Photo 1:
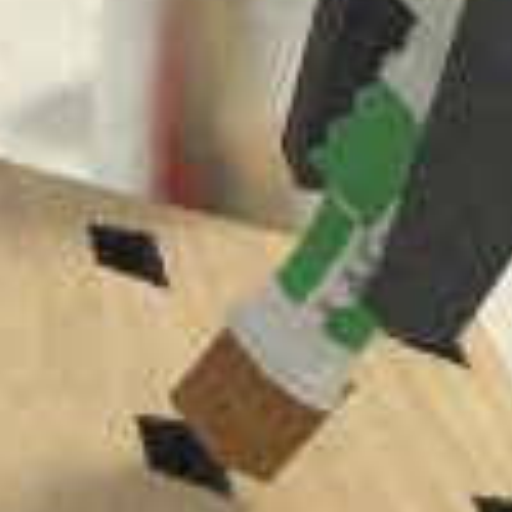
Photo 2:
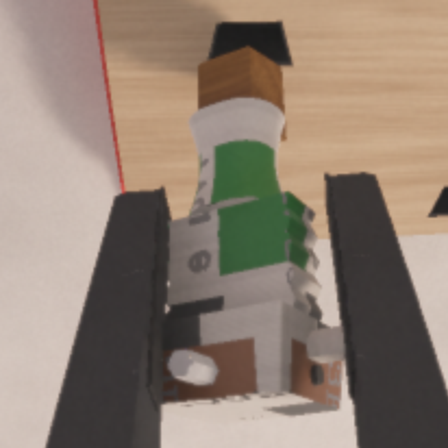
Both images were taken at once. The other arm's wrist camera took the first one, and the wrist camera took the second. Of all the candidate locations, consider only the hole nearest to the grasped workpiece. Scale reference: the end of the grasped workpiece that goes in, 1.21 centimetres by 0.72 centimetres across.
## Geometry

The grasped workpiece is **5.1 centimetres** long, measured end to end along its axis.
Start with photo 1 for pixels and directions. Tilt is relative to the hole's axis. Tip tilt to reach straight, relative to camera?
7° away from the camera.

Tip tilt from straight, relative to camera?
7° toward the camera.

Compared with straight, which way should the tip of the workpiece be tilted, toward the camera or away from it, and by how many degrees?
Away from the camera, 7°

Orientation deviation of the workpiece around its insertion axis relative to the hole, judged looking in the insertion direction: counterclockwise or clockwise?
counterclockwise

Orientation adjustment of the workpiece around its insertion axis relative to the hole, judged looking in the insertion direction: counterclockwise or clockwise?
clockwise

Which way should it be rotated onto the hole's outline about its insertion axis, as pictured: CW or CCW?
CW

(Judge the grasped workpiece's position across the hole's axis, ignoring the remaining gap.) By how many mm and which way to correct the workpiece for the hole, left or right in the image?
2.1 mm left

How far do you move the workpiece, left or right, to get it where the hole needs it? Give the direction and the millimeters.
2.1 mm left

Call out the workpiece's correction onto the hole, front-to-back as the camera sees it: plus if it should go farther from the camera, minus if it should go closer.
+1.6 mm

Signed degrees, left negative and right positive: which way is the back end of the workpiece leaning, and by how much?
+17°

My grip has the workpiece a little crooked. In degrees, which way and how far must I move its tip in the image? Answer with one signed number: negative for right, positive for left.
-17°

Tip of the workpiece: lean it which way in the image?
Right
